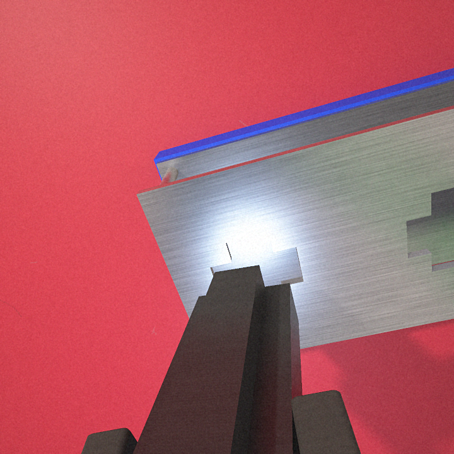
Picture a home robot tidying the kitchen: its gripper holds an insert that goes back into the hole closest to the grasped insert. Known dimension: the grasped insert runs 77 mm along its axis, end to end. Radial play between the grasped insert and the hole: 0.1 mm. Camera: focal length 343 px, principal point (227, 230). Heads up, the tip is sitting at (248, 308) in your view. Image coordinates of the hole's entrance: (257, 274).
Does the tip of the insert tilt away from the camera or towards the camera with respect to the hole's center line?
Away

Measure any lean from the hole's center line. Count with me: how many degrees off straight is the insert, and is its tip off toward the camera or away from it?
6 degrees, away from the camera.

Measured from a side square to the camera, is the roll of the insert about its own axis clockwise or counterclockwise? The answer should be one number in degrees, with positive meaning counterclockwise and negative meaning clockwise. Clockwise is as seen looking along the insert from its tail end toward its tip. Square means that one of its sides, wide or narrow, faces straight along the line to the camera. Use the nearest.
22

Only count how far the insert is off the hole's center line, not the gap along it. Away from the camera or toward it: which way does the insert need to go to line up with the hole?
toward

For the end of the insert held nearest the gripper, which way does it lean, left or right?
left

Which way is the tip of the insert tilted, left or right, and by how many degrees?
Right, 8 degrees
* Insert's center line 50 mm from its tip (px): (224, 443)
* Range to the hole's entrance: 13.1 cm
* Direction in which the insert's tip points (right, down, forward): [0.16, -0.38, 0.91]
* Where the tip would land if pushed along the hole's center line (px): (246, 286)
